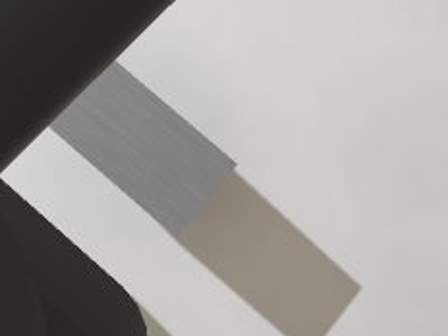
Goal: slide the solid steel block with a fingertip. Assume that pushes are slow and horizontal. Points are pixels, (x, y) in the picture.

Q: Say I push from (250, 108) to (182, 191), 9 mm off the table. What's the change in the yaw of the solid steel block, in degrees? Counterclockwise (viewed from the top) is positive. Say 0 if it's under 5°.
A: -33

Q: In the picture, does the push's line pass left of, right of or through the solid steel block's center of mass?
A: Right of it

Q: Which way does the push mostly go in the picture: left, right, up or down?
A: down
